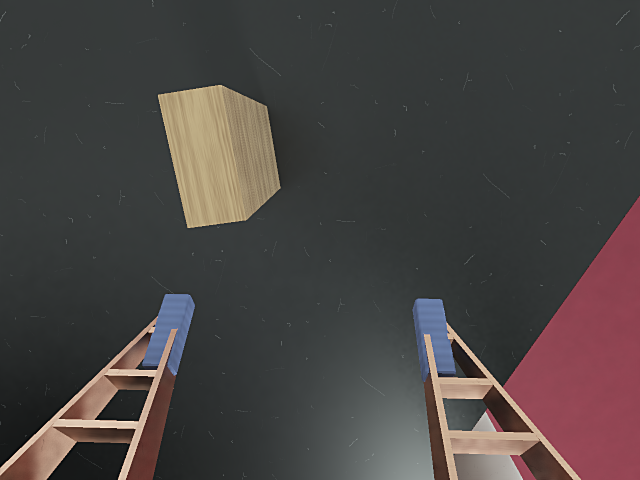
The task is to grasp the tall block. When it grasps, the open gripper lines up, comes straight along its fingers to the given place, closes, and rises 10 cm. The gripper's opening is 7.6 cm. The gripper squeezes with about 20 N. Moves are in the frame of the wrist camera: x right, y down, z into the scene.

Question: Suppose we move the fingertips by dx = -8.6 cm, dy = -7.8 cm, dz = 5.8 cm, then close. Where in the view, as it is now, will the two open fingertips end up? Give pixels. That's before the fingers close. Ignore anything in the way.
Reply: (53, 123) and (208, 124)

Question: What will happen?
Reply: A finger hits the tall block on the way in.
